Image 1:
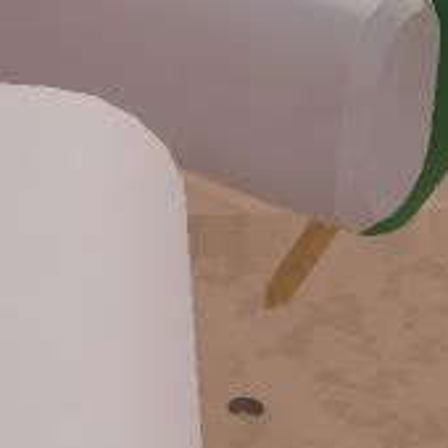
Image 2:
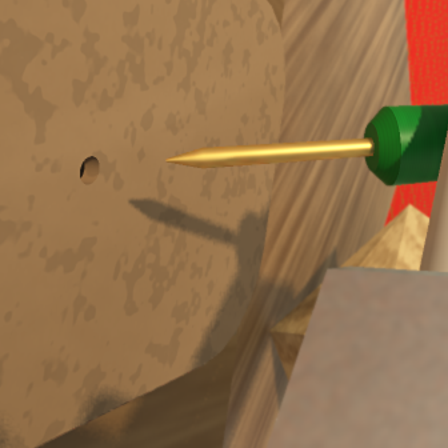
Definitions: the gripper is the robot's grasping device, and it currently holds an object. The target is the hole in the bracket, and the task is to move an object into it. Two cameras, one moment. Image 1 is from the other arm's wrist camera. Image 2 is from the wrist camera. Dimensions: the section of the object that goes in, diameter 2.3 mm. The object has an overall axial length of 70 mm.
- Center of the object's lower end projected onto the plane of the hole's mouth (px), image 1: (260, 395)
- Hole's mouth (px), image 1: (245, 407)
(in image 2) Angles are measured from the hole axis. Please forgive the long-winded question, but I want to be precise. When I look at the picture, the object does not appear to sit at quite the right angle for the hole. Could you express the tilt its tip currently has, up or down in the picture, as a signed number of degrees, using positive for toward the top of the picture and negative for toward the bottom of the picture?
-9°
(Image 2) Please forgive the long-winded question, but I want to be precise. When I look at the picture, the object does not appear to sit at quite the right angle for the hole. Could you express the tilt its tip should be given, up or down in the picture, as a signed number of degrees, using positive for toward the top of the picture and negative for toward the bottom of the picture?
+9°
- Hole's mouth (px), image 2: (89, 170)
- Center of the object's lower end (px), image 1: (266, 308)
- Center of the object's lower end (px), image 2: (166, 160)
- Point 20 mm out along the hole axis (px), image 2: (274, 182)
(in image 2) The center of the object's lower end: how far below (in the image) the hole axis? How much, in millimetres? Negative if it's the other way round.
-1.6
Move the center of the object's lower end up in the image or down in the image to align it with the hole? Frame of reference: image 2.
Down
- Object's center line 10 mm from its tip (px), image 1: (302, 257)
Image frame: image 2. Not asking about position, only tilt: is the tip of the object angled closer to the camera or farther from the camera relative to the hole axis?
Closer
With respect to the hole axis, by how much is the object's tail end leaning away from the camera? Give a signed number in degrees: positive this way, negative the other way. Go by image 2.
32
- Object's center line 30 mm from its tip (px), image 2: (427, 143)
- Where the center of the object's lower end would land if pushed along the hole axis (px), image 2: (81, 155)
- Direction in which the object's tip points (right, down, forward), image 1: [-0.18, 0.42, 0.89]
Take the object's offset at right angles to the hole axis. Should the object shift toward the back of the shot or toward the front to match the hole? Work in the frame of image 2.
Toward the back
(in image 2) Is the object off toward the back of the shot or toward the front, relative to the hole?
Toward the front
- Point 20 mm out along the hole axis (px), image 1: (258, 207)
